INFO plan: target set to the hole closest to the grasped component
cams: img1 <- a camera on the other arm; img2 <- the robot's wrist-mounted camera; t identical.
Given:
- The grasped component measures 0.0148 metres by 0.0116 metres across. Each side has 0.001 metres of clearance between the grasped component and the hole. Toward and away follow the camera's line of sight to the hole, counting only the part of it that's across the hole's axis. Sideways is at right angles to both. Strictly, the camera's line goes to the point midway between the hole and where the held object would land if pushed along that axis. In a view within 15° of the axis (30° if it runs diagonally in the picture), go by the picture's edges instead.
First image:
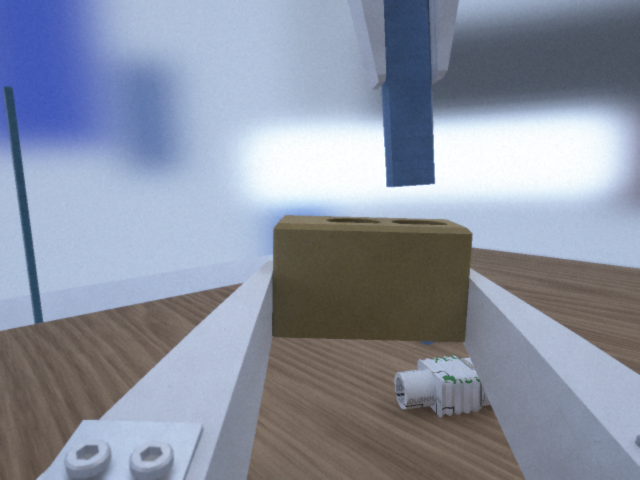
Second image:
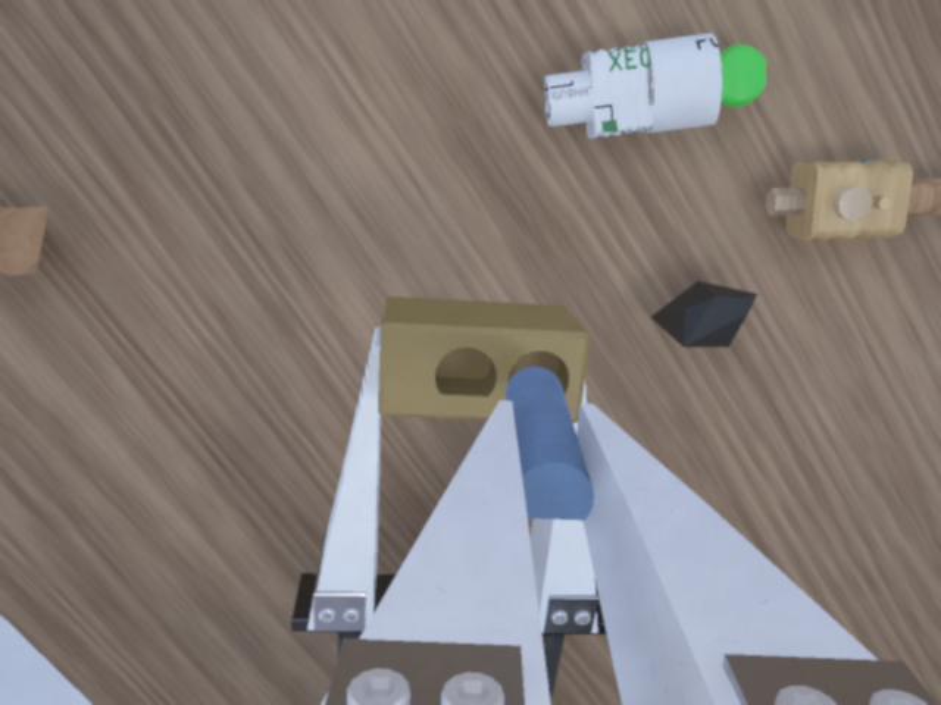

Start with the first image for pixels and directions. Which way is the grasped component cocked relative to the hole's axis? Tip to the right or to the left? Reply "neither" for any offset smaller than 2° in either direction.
right
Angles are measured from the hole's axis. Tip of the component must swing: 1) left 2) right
1
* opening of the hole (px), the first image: (419, 222)
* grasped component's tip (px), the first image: (410, 185)
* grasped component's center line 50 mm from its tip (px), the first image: (403, 12)
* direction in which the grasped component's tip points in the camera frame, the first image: [0.07, 0.99, 0.15]
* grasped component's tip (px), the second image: (534, 393)
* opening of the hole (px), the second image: (539, 380)
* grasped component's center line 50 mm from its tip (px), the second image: (550, 483)
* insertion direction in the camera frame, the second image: [-0.07, -0.29, 0.95]
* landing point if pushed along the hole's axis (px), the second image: (527, 379)
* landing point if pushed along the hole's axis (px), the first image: (408, 222)
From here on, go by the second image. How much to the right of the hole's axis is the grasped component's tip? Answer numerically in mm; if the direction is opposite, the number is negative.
-3
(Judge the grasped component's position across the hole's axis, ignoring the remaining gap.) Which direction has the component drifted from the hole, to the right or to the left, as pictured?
It has drifted to the left.
